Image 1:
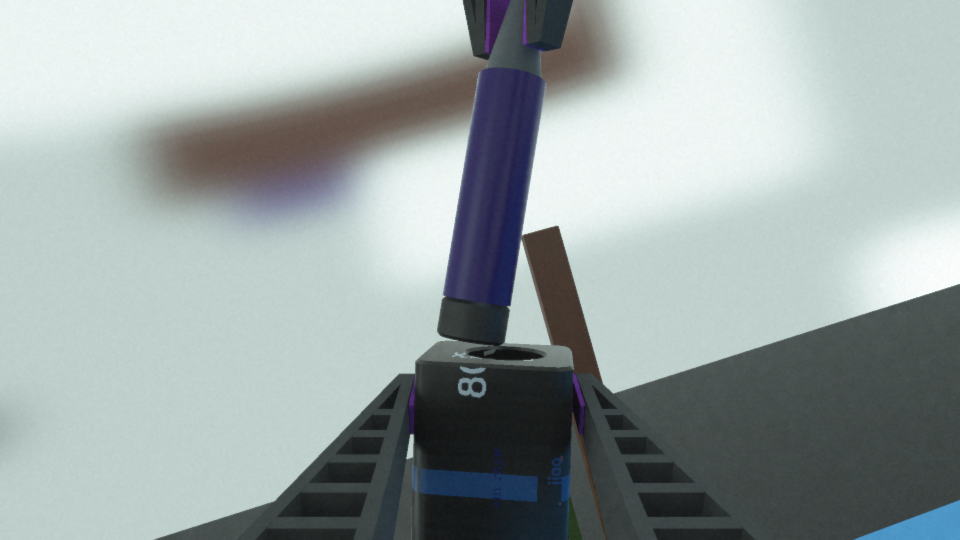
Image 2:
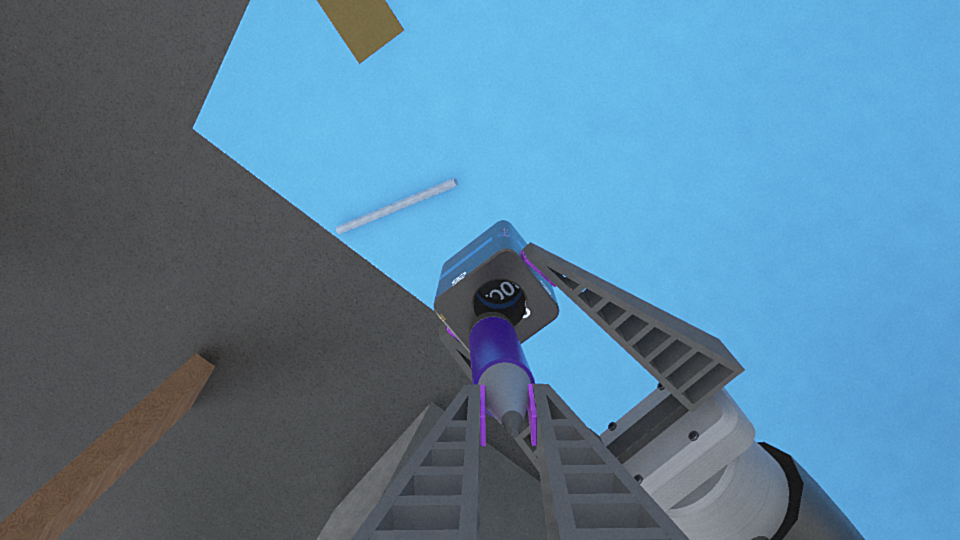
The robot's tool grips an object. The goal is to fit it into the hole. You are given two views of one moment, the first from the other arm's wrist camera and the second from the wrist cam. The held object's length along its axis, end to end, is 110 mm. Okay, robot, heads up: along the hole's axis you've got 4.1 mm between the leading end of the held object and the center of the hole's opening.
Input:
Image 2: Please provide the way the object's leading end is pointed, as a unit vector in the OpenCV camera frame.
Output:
[-0.04, -0.13, 0.99]
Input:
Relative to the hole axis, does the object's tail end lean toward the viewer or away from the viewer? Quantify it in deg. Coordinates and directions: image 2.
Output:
8° toward
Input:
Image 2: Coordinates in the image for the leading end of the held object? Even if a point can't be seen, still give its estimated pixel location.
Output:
(491, 334)
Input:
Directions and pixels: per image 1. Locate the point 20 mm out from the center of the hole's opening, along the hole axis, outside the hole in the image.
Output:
(507, 282)
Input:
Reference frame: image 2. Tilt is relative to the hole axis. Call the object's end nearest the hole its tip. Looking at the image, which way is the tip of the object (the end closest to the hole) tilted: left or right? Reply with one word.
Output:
left
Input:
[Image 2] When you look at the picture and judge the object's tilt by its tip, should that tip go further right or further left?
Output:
The tip should go further right.
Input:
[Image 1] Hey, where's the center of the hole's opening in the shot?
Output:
(505, 352)
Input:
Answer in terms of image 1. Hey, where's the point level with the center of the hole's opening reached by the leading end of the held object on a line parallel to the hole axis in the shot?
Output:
(469, 355)
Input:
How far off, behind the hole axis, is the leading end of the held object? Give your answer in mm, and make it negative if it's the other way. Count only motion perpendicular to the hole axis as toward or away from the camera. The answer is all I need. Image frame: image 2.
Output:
10.6
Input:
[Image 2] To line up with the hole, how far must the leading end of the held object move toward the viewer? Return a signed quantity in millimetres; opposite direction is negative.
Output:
10.6
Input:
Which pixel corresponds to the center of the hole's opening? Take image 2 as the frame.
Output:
(500, 305)
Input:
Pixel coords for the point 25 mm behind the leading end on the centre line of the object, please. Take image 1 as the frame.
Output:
(484, 250)
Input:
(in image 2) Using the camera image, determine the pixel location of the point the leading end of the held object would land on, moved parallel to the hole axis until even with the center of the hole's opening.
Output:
(491, 330)
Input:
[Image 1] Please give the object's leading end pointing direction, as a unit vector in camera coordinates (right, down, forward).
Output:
[-0.16, 0.99, -0.02]
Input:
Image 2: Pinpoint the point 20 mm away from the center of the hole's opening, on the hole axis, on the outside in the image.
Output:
(501, 322)
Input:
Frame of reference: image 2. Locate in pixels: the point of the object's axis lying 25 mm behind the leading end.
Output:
(495, 349)
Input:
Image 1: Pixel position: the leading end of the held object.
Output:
(470, 340)
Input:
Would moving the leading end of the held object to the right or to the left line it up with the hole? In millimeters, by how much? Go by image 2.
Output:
3.9 mm right
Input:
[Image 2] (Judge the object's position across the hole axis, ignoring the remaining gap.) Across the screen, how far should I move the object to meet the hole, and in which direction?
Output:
3.9 mm to the right
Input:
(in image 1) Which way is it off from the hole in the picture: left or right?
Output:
Left
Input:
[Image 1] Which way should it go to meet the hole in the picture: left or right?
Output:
Right
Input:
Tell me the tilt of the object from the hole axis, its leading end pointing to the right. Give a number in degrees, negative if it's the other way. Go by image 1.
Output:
-8
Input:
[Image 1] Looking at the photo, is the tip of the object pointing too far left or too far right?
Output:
It's pointing too far left.
